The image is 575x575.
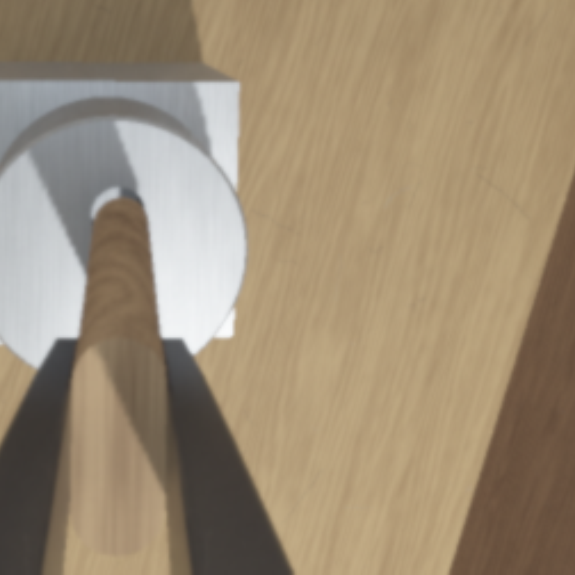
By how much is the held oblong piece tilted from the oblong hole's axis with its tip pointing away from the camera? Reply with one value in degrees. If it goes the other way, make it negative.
0.7
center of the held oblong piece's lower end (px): [120, 263]
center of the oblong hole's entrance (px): [118, 251]
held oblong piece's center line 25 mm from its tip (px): [120, 306]
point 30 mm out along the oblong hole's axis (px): [126, 299]
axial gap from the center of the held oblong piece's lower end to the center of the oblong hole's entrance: 9.0 mm
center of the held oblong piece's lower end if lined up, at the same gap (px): [120, 263]
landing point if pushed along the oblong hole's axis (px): [118, 250]
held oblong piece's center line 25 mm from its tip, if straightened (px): [127, 306]
